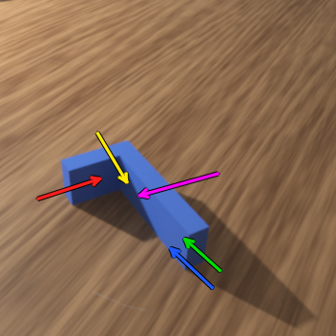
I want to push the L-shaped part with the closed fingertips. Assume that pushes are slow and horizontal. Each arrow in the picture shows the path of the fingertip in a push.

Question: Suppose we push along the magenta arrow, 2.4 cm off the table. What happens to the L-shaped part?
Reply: It slides, and turns clockwise by about 25° (seen from above).
